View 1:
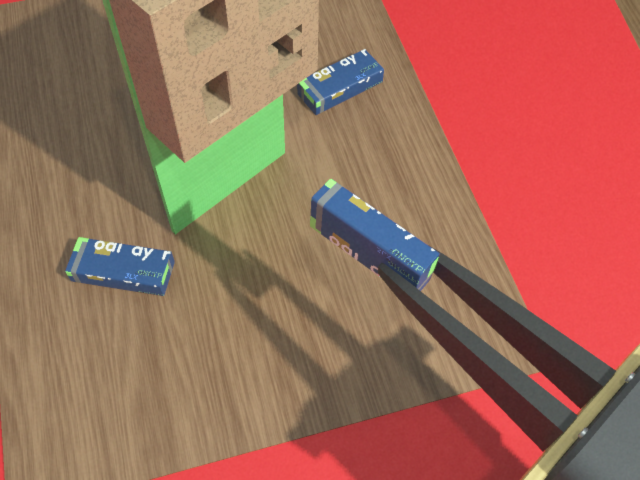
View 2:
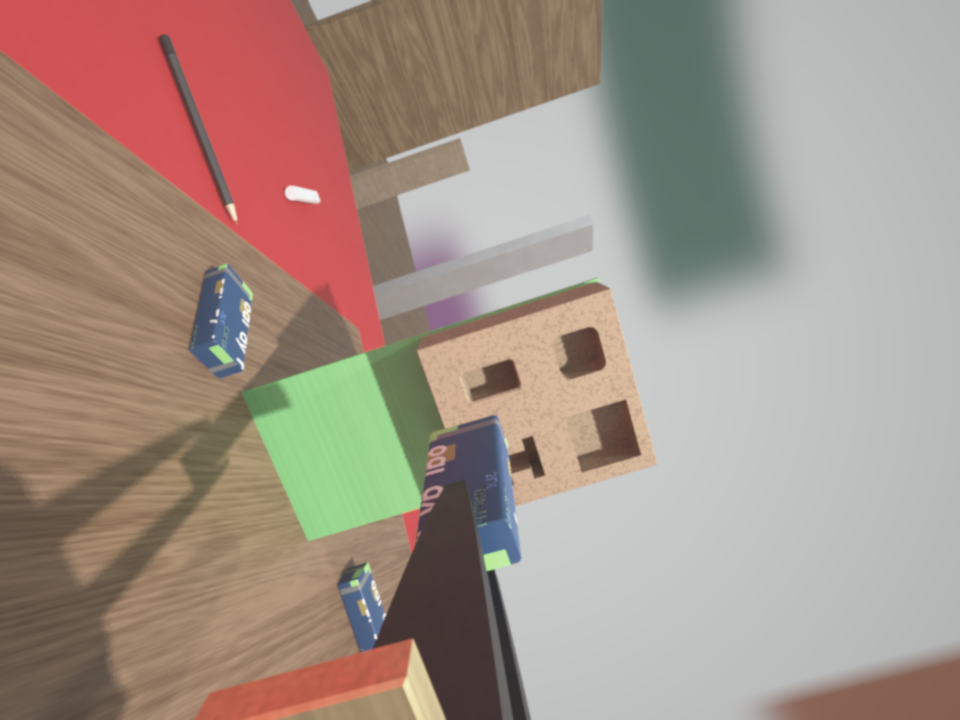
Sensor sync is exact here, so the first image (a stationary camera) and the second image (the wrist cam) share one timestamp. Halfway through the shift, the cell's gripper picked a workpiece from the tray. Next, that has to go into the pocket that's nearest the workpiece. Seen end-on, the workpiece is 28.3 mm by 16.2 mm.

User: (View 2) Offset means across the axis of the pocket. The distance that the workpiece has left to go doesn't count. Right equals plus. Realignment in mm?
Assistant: 10.1 mm

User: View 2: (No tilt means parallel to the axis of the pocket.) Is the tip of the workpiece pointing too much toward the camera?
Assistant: Yes

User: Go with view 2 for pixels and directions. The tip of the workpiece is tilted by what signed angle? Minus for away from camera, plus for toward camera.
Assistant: +7°
